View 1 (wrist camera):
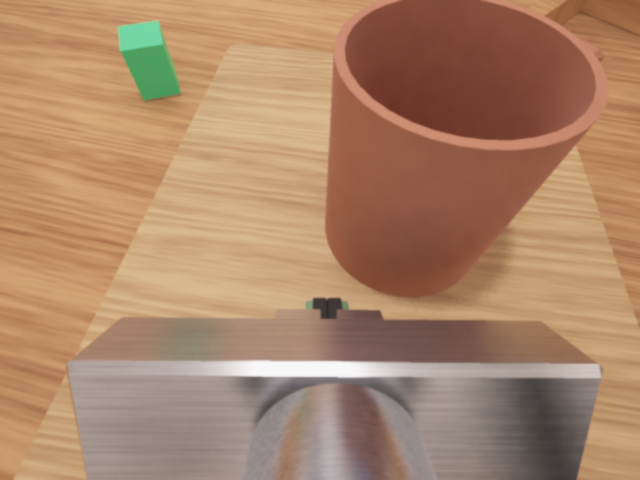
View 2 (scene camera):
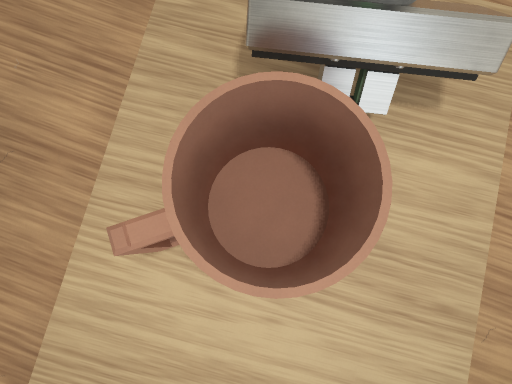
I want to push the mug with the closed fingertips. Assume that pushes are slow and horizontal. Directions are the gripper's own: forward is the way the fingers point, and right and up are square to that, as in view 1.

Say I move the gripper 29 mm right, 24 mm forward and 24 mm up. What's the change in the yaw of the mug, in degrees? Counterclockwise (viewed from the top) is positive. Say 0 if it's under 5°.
0

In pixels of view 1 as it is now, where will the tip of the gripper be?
(381, 249)

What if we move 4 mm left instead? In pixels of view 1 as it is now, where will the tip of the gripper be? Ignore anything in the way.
(318, 310)

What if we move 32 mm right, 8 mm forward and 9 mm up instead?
(393, 286)

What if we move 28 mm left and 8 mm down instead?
(267, 325)
